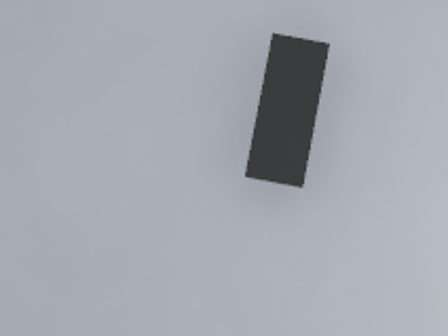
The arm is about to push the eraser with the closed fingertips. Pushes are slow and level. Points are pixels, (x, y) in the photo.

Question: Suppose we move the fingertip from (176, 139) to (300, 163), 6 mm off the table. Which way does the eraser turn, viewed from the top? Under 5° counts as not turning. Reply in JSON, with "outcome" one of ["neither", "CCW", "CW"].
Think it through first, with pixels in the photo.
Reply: In the photo, it goes mostly right.
The center of mass is at (287, 111).
The push's line passes below the center of mass.
Pushing right, below the center of mass, turns it counterclockwise.
Answer: {"outcome": "CCW"}
